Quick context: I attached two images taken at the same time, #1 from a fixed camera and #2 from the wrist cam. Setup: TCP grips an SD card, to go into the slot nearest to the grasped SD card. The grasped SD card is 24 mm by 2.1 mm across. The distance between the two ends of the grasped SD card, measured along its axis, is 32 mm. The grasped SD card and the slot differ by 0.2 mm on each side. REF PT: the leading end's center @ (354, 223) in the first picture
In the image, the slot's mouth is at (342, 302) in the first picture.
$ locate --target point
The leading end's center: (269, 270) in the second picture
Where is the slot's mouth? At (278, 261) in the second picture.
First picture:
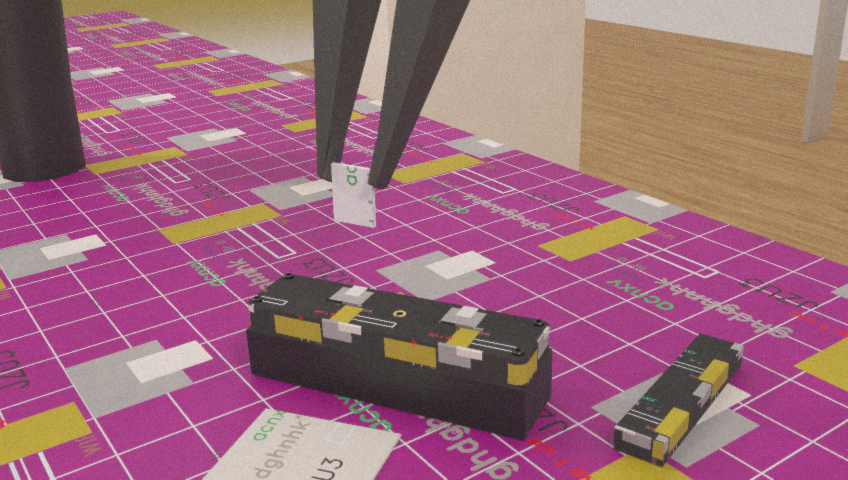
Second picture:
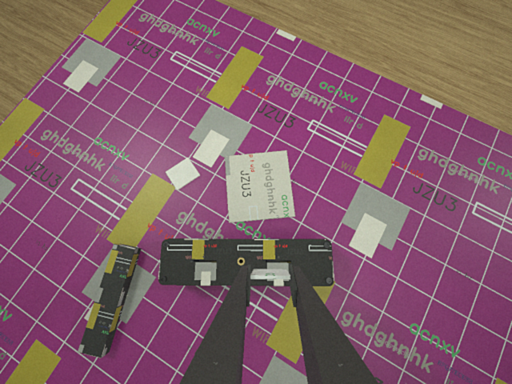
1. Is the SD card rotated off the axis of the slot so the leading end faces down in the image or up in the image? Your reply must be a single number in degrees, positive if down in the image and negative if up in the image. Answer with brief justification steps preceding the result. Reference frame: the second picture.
Leading end at (269, 270)
30 mm back along its center line: (270, 276)
If it were straight, that would be at (271, 276)
The difference has a component of 0.0 px down in the image
At about 1.74 px/mm, that's 0.0 / 1.74 = 0.0 mm
Its back end leans asin(0.0 / 30) = 0° that way
Answer: 0
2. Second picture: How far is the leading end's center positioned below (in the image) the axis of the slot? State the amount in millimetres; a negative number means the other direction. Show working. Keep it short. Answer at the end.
Leading end at (269, 270), slot at (278, 261)
Gap along the axis ≈ 47.3 mm
Pushed straight in, it lands at (268, 264)
Its miss has a component of 2.9 px down in the image
Scale that way ≈ 1.11 px/mm
Offset = 2.9 / 1.11 = 2.6 mm
Answer: +2.6
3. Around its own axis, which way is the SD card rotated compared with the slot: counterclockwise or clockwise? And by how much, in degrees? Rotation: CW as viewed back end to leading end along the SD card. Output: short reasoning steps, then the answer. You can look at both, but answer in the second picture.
Across its leading end, its midline runs from (253, 270) to (286, 270)
Matched to the slot, that would run from (253, 270) to (286, 270)
So it's rolled about 0°
Answer: 0 degrees
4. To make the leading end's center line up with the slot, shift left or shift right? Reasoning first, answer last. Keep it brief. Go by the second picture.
Leading end at (269, 270), slot at (278, 261)
Gap along the axis ≈ 47.3 mm
Pushed straight in, it lands at (268, 264)
Its miss has a component of 10.7 px left
Scale that way ≈ 1.07 px/mm
Offset = 10.7 / 1.07 = 10.0 mm
Answer: right
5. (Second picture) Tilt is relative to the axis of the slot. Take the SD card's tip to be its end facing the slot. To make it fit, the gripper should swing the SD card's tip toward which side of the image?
Left
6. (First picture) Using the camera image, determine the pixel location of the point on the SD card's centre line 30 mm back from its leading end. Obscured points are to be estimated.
(352, 169)
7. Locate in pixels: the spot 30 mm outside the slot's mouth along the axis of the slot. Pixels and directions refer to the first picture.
(338, 252)
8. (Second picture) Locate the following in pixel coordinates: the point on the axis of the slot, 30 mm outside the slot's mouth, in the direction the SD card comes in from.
(281, 264)
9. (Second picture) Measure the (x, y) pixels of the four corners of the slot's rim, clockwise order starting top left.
(265, 260), (291, 260), (291, 263), (265, 262)
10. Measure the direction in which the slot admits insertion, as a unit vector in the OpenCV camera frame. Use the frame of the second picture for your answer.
[0.02, 0.21, 0.98]
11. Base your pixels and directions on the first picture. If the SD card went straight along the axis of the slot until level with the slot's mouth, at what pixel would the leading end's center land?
(360, 303)
